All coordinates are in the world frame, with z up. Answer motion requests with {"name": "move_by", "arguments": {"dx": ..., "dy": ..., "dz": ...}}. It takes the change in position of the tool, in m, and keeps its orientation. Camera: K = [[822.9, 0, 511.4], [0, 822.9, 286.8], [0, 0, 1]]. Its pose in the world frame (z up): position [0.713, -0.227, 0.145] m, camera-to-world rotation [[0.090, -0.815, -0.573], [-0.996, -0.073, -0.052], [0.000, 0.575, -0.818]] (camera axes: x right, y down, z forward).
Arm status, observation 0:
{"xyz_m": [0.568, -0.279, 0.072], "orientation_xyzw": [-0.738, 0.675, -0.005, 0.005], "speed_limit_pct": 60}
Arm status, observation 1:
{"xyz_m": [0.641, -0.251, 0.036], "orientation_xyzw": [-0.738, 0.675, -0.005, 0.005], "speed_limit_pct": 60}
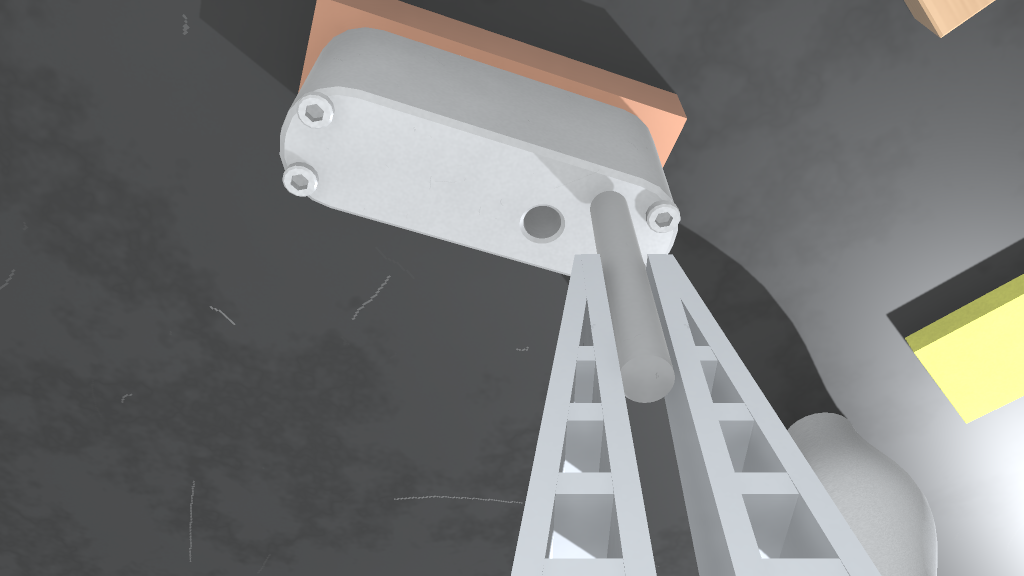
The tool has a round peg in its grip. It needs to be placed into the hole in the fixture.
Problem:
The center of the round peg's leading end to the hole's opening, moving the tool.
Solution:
{"name": "move_by", "arguments": {"dx": -0.006, "dy": 0.012, "dz": -0.002}}
